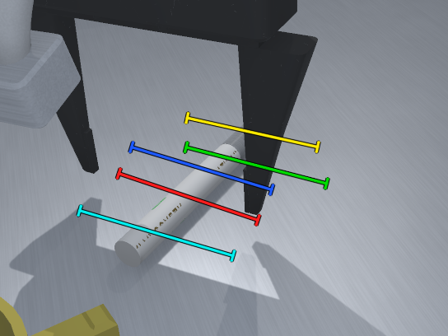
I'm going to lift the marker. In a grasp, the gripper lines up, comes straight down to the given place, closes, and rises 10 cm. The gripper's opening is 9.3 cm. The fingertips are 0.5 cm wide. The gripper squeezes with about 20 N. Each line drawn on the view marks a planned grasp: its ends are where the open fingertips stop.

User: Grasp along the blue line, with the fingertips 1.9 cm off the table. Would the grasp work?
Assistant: No.
